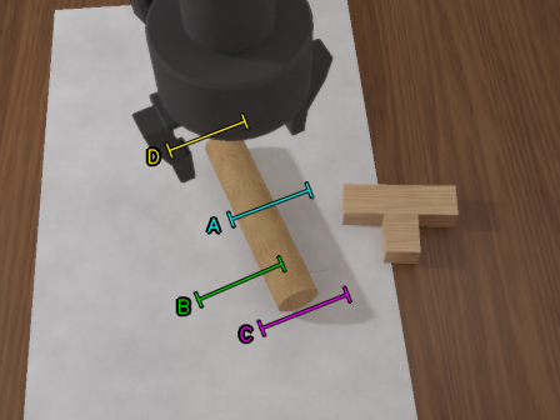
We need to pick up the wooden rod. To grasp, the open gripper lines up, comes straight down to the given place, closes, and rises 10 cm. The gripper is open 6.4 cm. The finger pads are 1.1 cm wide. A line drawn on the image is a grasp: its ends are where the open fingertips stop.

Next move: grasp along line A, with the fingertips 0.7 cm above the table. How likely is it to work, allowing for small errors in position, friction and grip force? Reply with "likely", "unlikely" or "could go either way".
likely
